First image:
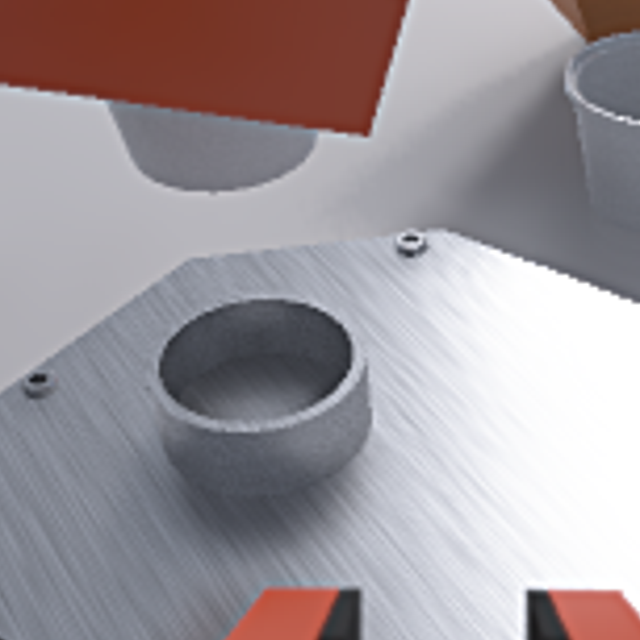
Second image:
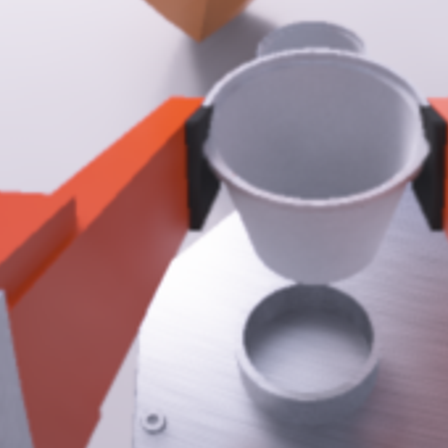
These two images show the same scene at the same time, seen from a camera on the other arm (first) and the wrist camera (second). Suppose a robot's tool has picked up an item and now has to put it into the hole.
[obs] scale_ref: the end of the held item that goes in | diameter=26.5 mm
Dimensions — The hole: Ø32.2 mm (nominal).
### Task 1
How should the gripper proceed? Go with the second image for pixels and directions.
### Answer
It's lined up and straight, so guide it straight in.
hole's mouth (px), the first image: [256, 357]
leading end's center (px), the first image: [224, 141]
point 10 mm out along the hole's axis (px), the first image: [248, 309]
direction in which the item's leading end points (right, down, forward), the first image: [0.02, 0.70, 0.72]
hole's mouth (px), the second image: [308, 335]
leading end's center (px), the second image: [316, 231]
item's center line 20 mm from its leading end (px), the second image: [316, 160]
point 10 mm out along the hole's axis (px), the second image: [307, 313]
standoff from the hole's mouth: 41.7 mm
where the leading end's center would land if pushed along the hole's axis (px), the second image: [316, 338]
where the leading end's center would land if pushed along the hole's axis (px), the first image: [259, 365]
